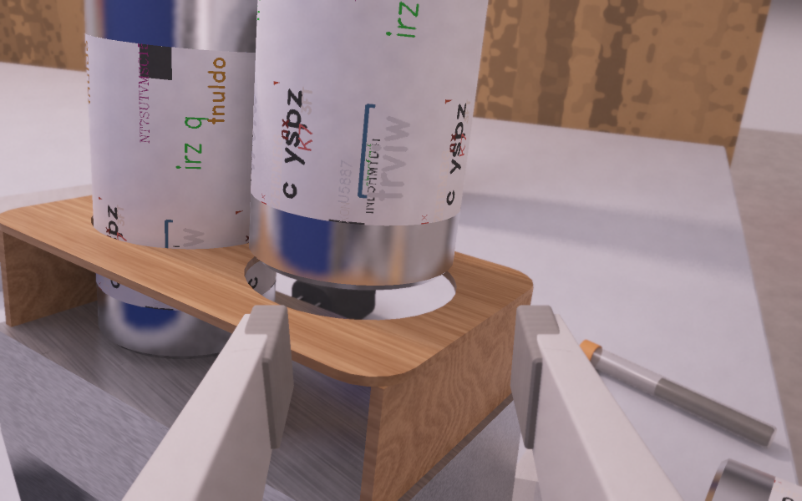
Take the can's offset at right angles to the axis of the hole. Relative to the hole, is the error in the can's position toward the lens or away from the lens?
Away from the lens
